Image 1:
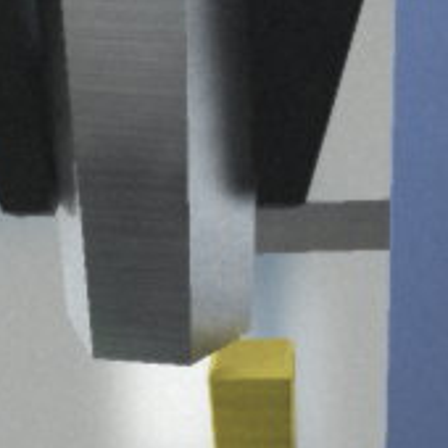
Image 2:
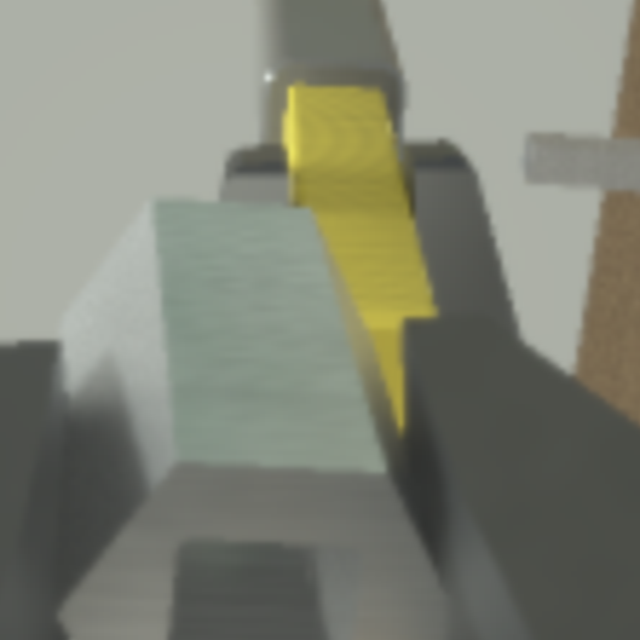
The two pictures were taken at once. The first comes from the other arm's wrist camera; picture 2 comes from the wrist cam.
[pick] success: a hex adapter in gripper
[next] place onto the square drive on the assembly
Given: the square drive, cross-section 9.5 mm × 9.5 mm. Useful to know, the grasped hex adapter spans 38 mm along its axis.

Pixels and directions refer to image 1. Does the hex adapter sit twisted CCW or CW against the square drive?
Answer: It sits twisted 3° CW.

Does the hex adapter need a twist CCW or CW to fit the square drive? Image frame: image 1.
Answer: It needs a 3° twist CCW.

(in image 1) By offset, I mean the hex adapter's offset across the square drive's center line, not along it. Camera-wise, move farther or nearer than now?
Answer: Nearer

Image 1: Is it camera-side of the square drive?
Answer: No.

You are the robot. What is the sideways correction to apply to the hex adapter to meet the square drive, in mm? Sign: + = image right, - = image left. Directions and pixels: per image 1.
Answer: +10 mm

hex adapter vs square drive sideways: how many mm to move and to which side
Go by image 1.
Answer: 10 mm, right

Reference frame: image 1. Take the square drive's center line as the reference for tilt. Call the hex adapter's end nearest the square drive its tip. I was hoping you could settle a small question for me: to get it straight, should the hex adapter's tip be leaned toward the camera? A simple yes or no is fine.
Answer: Yes

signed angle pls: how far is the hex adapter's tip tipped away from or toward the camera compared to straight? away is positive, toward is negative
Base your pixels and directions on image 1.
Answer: +3°

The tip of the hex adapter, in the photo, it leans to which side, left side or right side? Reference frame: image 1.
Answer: left
